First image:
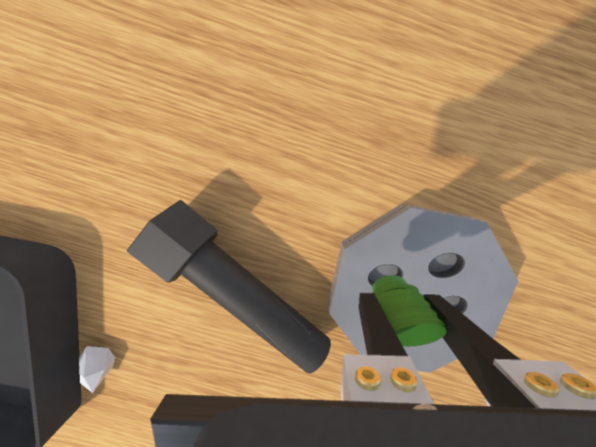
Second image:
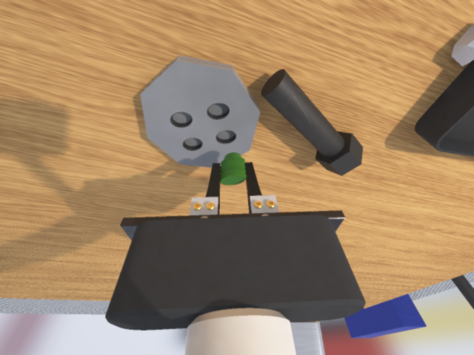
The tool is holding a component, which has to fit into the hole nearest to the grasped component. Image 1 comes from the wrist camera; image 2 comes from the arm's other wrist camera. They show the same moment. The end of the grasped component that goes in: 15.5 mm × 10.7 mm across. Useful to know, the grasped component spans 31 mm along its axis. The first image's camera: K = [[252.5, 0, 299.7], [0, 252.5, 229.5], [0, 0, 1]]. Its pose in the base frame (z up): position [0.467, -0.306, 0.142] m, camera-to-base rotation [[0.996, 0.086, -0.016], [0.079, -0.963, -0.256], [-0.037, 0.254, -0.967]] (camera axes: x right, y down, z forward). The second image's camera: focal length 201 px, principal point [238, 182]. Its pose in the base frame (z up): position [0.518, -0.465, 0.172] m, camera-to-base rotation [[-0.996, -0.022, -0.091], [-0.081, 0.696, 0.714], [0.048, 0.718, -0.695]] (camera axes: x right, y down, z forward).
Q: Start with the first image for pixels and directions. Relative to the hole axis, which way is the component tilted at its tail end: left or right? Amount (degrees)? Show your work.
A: Tip at [388, 285]
30 mm back along its center line: [415, 333]
If it were straight, that would be at [415, 326]
The difference has a component of 1.9 px right
At about 2.98 px/mm, that's 1.9 / 2.98 = 0.6 mm
Its tail end leans asin(0.6 / 30) = 1° that way, so its tip points left
Answer: right, 1°
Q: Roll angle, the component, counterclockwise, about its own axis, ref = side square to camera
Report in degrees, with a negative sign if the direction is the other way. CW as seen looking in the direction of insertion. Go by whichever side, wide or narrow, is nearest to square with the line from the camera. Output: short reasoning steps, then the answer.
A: Across its tip, its midline runs from [372, 287] to [404, 282]
Square to the camera, that would run from [373, 292] to [403, 278]
So it's rolled about 20° clockwise
Answer: -20
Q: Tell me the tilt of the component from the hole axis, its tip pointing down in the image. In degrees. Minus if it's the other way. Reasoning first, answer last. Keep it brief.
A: Tip at [388, 285]
30 mm back along its center line: [415, 333]
If it were straight, that would be at [415, 326]
The difference has a component of 7.4 px down in the image
At about 2.57 px/mm, that's 7.4 / 2.57 = 2.9 mm
Its tail end leans asin(2.9 / 30) = 6° that way, so its tip points up in the image
Answer: -6
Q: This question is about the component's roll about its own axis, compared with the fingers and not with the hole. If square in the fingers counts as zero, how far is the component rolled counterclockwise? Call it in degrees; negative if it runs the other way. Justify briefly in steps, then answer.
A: Across its tip, its midline runs from [372, 287] to [404, 282]
Square in the fingers, that would run from [372, 285] to [404, 285]
So it's rolled about 11° counterclockwise
Answer: +11
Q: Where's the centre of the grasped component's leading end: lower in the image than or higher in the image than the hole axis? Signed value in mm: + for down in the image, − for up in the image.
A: -6.1
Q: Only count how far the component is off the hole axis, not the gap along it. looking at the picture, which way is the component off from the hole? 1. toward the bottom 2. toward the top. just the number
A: 2
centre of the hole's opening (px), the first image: [385, 276]
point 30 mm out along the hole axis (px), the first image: [405, 306]
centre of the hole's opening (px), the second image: [226, 137]
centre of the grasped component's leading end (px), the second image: [232, 157]
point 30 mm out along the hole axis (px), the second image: [226, 157]
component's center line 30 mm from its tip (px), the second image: [232, 179]
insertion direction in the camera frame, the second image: [-0.05, -0.72, 0.69]
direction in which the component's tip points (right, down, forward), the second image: [-0.03, -0.65, 0.76]
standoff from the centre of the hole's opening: 22.2 mm
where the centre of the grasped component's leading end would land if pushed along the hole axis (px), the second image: [232, 142]
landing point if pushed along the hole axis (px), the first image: [376, 266]
